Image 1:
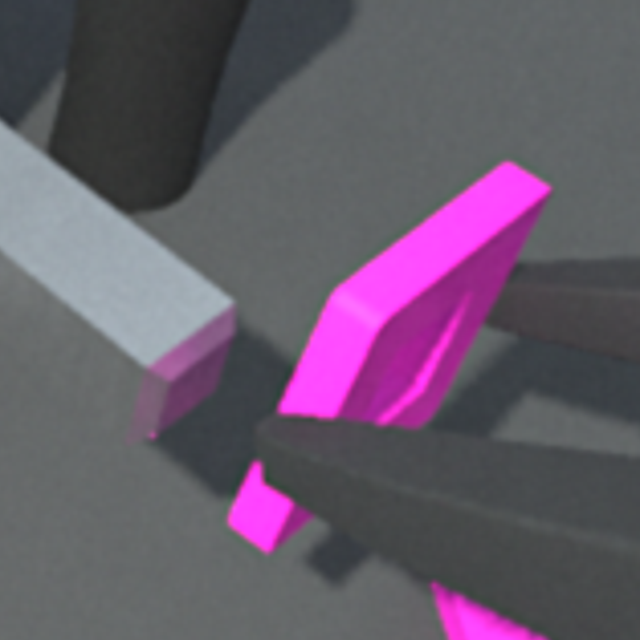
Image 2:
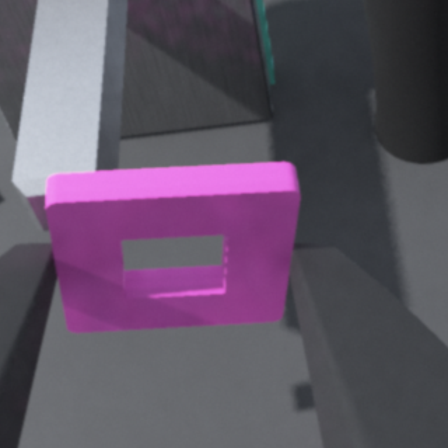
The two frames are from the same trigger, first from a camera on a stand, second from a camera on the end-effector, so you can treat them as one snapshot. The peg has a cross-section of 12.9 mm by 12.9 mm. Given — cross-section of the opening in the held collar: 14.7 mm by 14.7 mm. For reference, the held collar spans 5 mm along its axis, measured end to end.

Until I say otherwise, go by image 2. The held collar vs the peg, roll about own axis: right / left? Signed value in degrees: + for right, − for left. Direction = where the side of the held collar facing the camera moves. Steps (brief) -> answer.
Across its leading end, its midline runs from [57, 245] to [286, 233]
Matched to the peg, that would run from [61, 257] to [286, 221]
So it's rolled about 10° right
Answer: 10
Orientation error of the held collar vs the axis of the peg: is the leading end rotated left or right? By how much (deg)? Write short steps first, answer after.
Leading end at [172, 239]
10 mm back along its center line: [176, 299]
If it were straight, that would be at [172, 299]
The difference has a component of 4.5 px right
At about 7.23 px/mm, that's 4.5 / 7.23 = 0.6 mm
Its tail end leans asin(0.6 / 10) = 3° that way, so its leading end points left
Answer: left, 3°
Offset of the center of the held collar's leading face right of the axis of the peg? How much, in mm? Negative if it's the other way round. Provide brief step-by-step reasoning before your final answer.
Leading end at [172, 239], peg at [64, 211]
Gap along the axis ≈ 7.7 mm
Pushed straight on, it lands at [173, 196]
Its miss has a component of 107.8 px right
Scale that way ≈ 6.62 px/mm
Offset = 107.8 / 6.62 = 16.3 mm
Answer: 16.3
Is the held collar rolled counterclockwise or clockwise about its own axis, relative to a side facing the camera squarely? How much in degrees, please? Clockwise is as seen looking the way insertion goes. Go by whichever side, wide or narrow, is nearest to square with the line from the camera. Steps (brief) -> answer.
Across its leading end, its midline runs from [57, 245] to [286, 233]
Square to the camera, that would run from [58, 247] to [286, 231]
So it's rolled about 2° clockwise
Answer: clockwise, 2°
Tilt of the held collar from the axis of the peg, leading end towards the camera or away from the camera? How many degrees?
away, 1°
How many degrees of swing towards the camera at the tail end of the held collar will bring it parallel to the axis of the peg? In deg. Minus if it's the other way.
-1
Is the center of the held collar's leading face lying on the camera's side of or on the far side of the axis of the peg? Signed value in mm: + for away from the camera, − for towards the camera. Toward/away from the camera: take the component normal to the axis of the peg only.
-5.1
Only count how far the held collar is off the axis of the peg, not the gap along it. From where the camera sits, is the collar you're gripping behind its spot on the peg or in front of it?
In front
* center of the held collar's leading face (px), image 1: [367, 343]
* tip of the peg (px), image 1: [193, 385]
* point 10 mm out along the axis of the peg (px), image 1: [273, 450]
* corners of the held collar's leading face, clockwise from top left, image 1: [333, 291], [511, 157], [395, 387], [224, 528]
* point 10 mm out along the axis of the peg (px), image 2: [58, 266]
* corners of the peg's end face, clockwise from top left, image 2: [26, 196], [85, 189], [100, 225], [43, 231]
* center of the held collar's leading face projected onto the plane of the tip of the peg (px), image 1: [305, 297]
